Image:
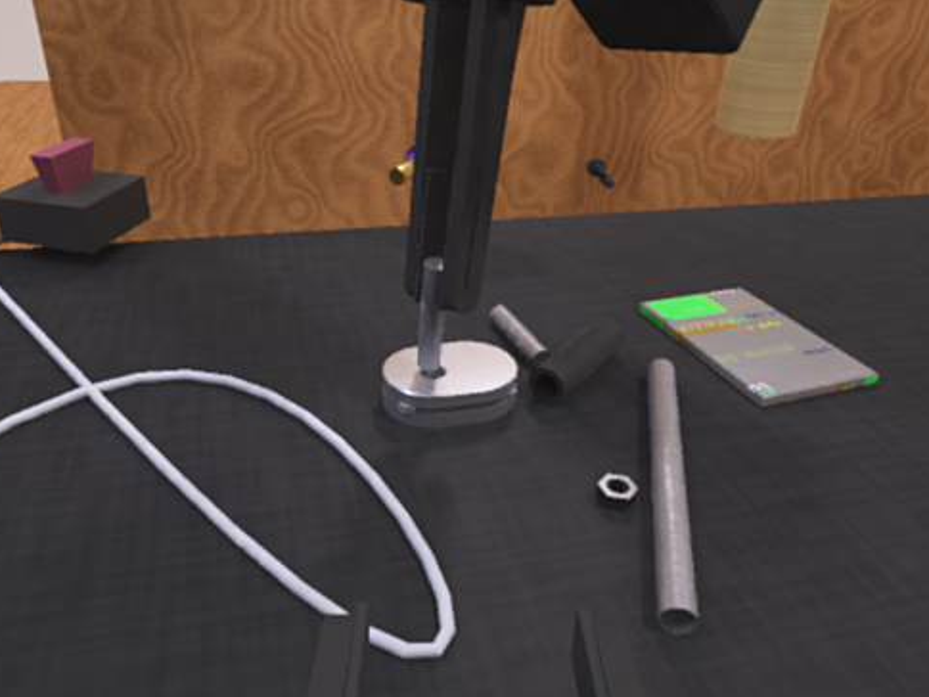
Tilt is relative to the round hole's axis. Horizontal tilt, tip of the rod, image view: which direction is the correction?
Right
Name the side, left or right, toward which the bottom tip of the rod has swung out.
left
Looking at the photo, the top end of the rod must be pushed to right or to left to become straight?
left
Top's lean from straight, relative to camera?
5° toward the camera.
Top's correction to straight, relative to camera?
5° away from the camera.
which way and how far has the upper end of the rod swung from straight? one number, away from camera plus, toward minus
-5°
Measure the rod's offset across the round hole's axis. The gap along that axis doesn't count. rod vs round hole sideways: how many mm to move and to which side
1.7 mm, right
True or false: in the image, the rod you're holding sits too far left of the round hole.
True
